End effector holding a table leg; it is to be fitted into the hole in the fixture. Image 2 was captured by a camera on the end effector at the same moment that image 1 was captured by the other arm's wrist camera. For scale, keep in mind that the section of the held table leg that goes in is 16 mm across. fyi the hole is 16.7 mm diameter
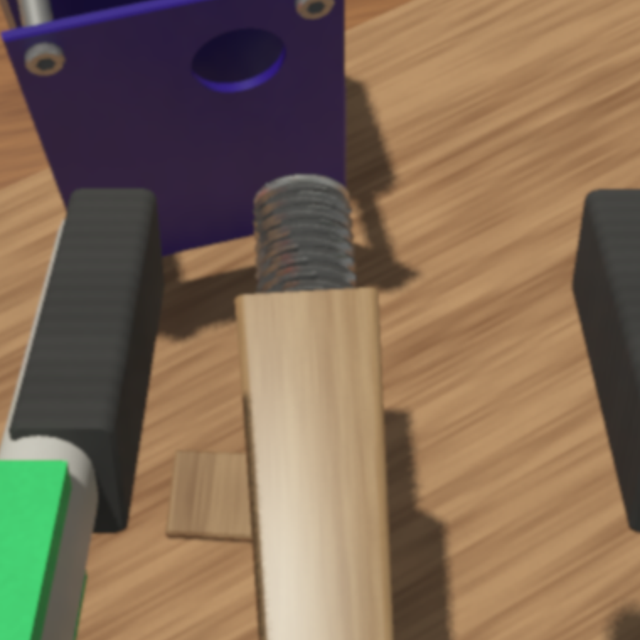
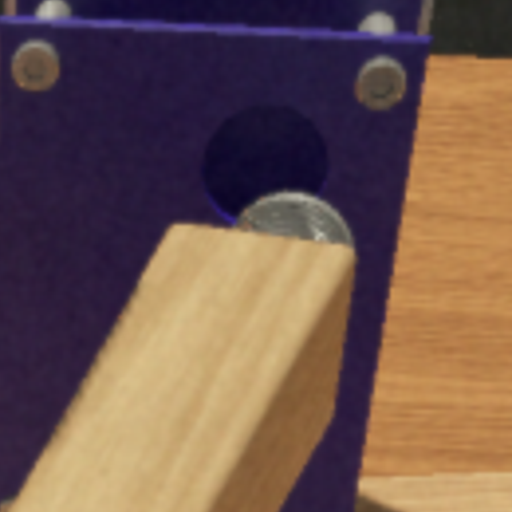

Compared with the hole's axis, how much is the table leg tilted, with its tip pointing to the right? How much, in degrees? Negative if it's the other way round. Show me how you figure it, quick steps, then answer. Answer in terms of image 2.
Tip at (291, 254)
50 mm back along its center line: (191, 430)
If it were straight, that would be at (285, 438)
The difference has a component of 94.7 px to the left
At about 9.89 px/mm, that's 94.7 / 9.89 = 9.6 mm
Its back end leans asin(9.6 / 50) = 11° that way, so its tip points to the right
=> 11
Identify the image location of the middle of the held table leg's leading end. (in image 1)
(301, 199)
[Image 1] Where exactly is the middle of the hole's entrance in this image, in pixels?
(238, 60)
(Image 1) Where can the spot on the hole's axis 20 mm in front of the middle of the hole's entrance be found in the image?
(264, 155)
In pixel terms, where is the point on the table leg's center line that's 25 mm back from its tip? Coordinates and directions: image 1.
(309, 339)
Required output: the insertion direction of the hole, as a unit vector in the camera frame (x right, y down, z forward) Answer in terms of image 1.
[-0.24, -0.85, 0.46]
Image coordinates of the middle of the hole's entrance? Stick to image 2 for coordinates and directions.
(264, 168)
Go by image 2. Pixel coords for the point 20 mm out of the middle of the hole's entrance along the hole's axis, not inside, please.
(261, 222)
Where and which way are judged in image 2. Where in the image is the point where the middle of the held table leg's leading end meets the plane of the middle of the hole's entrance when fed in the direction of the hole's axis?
(293, 171)
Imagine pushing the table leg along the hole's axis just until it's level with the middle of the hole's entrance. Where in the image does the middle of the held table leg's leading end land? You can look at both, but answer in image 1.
(261, 56)
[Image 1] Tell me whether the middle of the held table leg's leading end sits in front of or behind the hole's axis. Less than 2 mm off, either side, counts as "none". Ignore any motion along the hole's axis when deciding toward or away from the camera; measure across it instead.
none
